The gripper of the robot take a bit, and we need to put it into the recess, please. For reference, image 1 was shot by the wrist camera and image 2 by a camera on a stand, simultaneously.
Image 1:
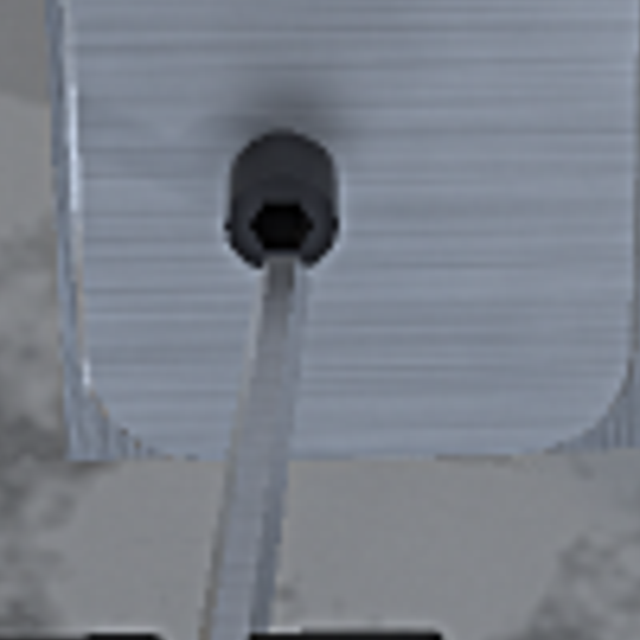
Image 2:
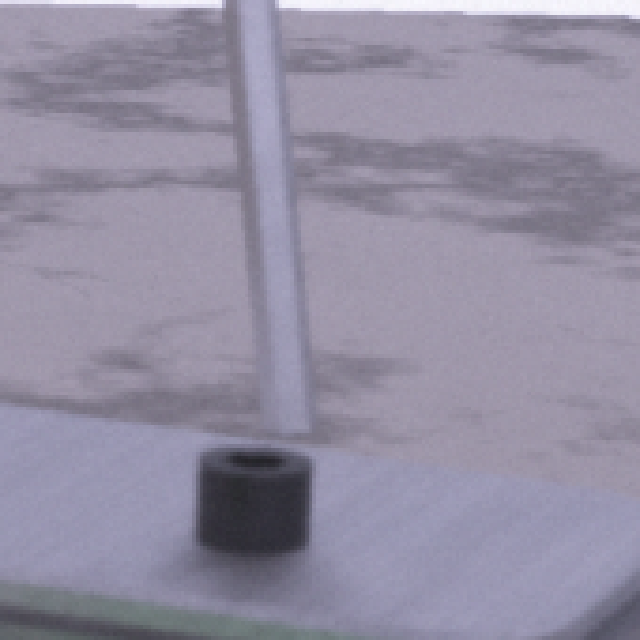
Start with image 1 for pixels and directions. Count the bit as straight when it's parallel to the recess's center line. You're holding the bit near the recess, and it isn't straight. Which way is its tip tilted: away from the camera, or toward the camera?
away

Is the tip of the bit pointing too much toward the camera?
No

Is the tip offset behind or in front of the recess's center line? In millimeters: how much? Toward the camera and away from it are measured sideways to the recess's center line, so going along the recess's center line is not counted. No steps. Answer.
behind, 2.3 mm

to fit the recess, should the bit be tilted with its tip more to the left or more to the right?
left

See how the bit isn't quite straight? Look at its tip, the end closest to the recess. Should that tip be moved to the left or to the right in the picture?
Left

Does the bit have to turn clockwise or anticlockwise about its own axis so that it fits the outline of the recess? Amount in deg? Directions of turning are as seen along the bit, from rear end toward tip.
Unclear from this view: somewhere between 24° clockwise and 5° anticlockwise. I'd look again from closer, or from another side.
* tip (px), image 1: [284, 275]
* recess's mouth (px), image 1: [281, 225]
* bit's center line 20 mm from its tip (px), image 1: [260, 443]
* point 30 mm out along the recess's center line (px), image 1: [271, 545]
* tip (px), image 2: [291, 431]
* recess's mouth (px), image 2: [255, 460]
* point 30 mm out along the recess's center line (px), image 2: [277, 4]
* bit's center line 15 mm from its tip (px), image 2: [269, 205]
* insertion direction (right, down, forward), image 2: [-0.03, 0.97, 0.23]
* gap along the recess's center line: 2.2 mm
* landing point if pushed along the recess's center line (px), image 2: [289, 464]
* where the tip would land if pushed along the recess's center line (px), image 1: [284, 255]

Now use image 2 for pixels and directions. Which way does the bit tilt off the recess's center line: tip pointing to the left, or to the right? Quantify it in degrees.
right, 8°

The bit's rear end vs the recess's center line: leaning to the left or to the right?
left
